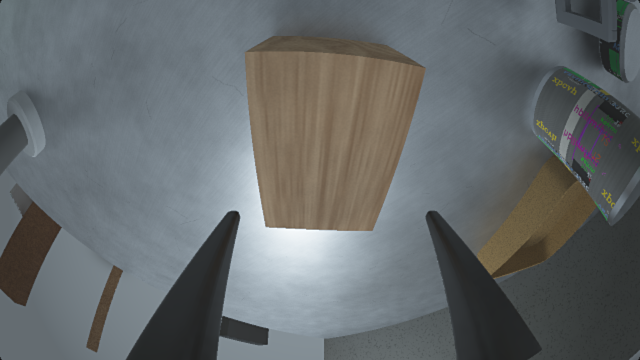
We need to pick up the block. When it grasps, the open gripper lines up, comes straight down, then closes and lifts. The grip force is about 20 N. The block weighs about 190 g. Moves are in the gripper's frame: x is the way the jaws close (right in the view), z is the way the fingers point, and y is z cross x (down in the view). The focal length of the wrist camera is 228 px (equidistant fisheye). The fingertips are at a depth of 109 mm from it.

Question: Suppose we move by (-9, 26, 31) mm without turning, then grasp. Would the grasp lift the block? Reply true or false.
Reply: false

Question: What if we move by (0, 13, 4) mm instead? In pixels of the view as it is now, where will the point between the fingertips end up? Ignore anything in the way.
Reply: (334, 225)

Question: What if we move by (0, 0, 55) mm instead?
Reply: (331, 151)
